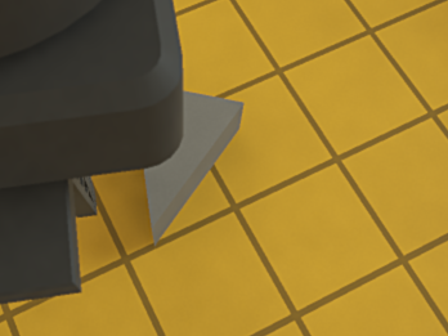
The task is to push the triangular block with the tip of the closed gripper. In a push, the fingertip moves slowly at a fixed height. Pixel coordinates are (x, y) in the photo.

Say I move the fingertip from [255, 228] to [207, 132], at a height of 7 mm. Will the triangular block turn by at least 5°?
Yes.
